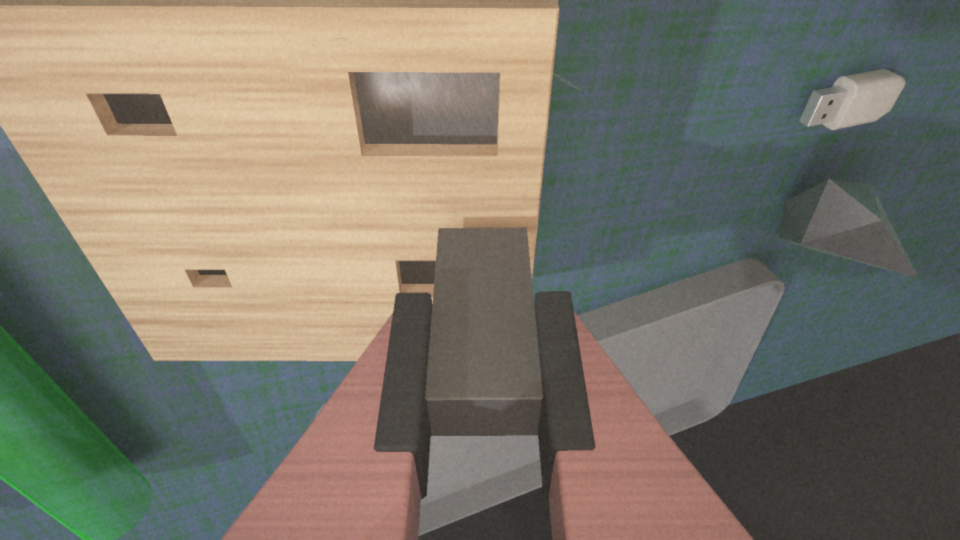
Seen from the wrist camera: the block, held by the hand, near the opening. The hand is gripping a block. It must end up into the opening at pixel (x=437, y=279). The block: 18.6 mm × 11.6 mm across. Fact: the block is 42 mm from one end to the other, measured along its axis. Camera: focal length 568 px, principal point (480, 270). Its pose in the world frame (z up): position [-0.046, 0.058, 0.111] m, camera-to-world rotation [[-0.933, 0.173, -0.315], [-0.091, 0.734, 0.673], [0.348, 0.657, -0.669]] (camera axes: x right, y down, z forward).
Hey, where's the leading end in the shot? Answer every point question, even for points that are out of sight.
(482, 247)
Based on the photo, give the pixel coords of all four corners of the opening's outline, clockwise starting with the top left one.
(395, 260), (477, 260), (477, 297), (400, 296)
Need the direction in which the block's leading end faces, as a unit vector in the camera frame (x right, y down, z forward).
[0.00, -0.70, 0.72]
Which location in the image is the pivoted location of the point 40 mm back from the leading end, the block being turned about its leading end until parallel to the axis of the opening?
(484, 407)
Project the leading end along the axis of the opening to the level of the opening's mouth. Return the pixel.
(482, 229)
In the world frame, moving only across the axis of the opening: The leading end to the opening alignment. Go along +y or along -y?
+y
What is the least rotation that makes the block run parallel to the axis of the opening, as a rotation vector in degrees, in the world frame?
[0, 0, 0]
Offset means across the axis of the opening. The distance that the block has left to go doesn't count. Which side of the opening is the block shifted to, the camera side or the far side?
The camera side, 16.6 mm.
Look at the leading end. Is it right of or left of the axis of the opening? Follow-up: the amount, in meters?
right, 0.0101 m
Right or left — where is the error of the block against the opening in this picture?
Right
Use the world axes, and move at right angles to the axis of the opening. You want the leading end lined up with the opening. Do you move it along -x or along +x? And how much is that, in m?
+x, 0.0087 m
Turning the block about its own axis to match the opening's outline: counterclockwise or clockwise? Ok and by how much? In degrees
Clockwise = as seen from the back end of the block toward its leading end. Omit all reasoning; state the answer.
clockwise, 1 degree
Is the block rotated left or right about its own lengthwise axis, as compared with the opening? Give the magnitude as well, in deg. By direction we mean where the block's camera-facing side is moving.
left, 1 degree
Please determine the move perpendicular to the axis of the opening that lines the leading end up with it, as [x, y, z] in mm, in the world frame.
[8.7, 17.0, -3.8]
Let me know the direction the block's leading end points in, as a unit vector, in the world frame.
[-0.34, -0.03, -0.94]
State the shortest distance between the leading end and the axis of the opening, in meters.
0.0195 m
